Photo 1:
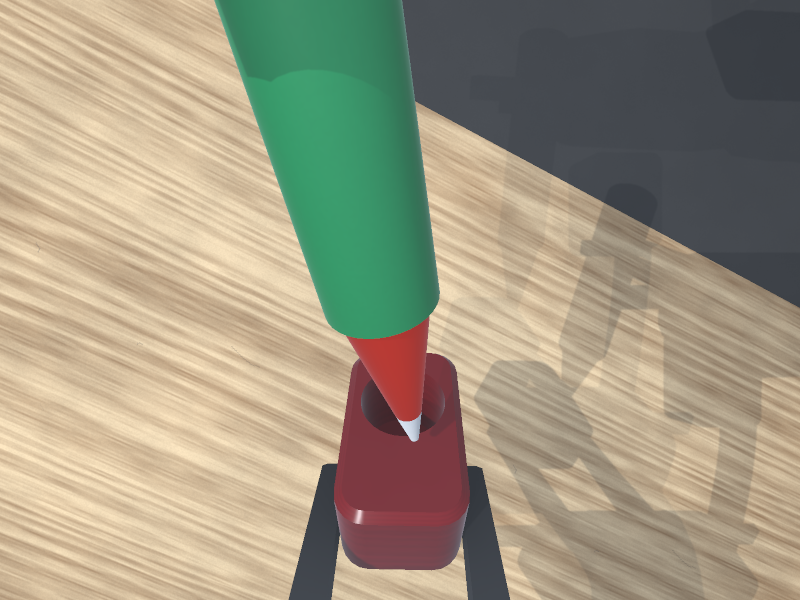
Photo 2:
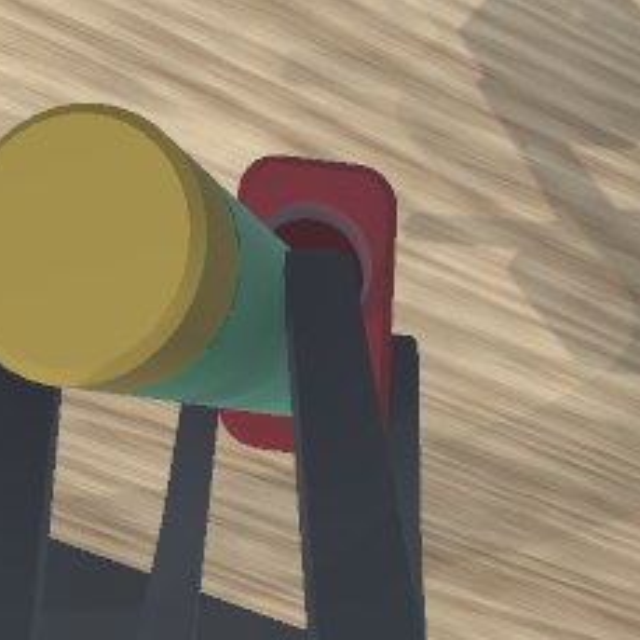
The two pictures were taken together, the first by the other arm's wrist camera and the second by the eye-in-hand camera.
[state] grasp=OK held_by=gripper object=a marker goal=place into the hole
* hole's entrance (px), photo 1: (403, 399)
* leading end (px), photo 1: (414, 437)
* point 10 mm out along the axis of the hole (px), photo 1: (403, 372)
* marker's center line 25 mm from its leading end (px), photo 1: (395, 356)
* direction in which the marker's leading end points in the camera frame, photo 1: [0.15, 0.78, 0.60]
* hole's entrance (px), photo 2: (311, 263)
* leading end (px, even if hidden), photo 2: (321, 356)
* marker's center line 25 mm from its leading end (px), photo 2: (300, 346)
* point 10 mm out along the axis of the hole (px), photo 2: (313, 257)
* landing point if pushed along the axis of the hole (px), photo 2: (320, 357)
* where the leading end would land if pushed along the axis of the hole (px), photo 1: (413, 452)
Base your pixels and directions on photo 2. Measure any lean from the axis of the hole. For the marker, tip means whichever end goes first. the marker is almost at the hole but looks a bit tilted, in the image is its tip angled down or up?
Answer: its tip is angled down.
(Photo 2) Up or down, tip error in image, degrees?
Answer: Down 2°
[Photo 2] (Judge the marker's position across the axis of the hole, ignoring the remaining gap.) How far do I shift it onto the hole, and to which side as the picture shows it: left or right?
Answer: 0.7 mm to the left
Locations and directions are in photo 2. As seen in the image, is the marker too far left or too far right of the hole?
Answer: Too far right
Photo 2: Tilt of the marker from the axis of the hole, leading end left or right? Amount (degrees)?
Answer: 9° right
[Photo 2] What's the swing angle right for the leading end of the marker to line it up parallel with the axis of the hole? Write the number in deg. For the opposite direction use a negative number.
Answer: -9
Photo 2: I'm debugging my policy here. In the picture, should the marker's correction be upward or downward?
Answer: Upward
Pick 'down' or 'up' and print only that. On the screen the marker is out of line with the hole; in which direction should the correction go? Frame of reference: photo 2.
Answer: up
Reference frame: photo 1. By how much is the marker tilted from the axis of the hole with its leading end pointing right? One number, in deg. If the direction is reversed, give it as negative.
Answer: 10
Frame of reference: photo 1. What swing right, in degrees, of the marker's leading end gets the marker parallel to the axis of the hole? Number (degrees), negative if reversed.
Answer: -10
